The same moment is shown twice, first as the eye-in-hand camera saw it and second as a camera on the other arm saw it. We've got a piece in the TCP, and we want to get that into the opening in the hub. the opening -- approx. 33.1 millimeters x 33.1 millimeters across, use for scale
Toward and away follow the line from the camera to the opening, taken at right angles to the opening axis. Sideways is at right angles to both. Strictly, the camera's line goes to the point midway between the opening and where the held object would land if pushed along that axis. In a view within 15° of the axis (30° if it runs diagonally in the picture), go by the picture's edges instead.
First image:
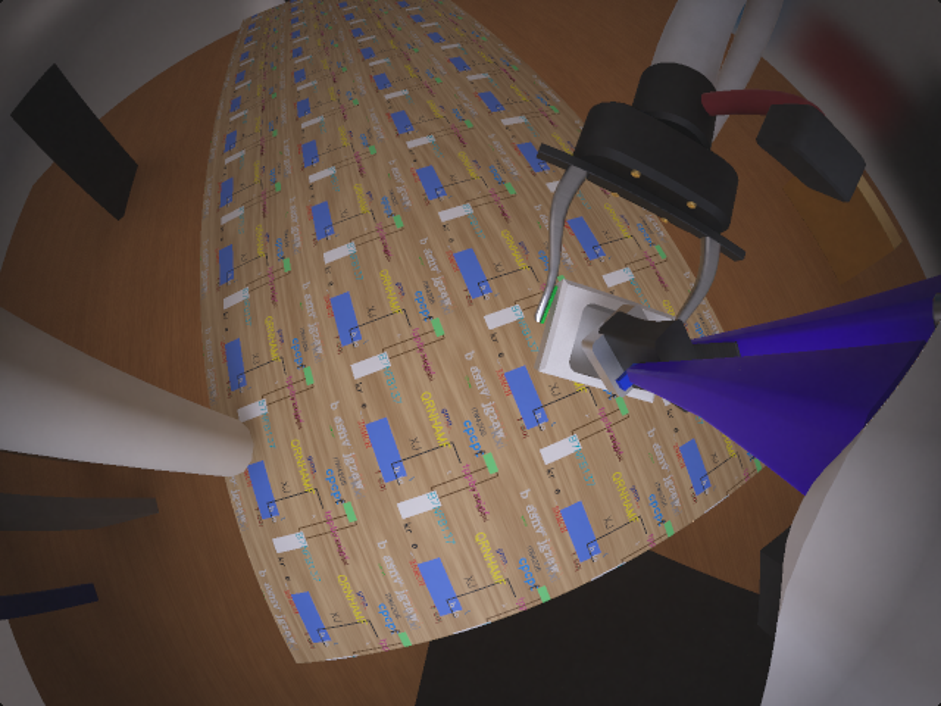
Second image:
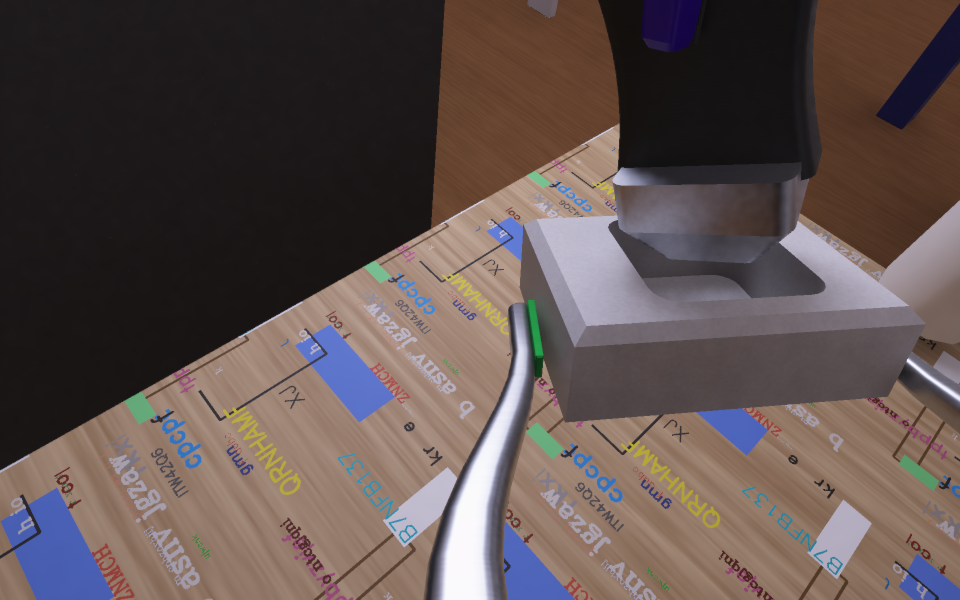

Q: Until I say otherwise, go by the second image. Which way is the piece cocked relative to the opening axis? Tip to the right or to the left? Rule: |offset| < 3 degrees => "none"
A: right
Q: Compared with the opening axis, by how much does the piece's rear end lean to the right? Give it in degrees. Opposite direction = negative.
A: -14
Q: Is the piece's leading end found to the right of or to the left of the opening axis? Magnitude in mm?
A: right, 1.1 mm
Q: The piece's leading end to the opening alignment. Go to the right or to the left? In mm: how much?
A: left, 1.1 mm
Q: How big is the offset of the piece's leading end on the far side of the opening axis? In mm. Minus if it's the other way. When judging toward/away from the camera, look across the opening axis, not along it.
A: 1.0
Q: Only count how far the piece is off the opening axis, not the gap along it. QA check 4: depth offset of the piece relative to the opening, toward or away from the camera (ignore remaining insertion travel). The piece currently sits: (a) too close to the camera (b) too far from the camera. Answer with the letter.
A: b
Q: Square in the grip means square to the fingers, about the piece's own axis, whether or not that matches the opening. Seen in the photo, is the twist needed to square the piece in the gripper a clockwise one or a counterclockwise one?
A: It's a clockwise twist.
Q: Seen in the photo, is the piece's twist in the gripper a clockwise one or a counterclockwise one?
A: It's a counterclockwise twist.
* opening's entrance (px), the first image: (608, 345)
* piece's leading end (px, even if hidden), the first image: (607, 345)
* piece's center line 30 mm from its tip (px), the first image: (647, 356)
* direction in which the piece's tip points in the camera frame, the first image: [-0.20, -0.17, 0.97]
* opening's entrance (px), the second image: (708, 252)
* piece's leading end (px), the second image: (717, 239)
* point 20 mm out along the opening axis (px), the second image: (733, 154)
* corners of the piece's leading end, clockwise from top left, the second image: (685, 218), (770, 220), (755, 263), (663, 258)
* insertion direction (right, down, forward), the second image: [-0.01, 0.84, 0.55]
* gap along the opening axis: 2.8 mm
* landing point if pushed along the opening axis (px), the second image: (714, 251)
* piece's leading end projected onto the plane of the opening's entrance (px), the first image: (605, 344)
